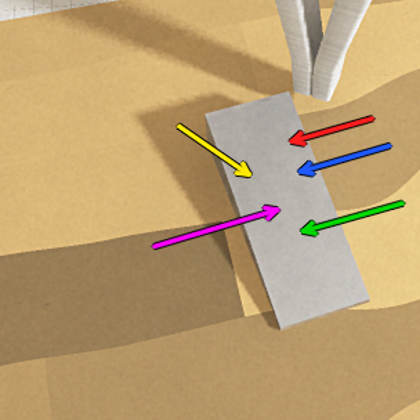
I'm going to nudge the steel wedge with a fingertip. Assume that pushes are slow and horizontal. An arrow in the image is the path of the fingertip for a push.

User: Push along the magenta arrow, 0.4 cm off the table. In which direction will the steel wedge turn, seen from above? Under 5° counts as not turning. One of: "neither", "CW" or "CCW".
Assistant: CCW
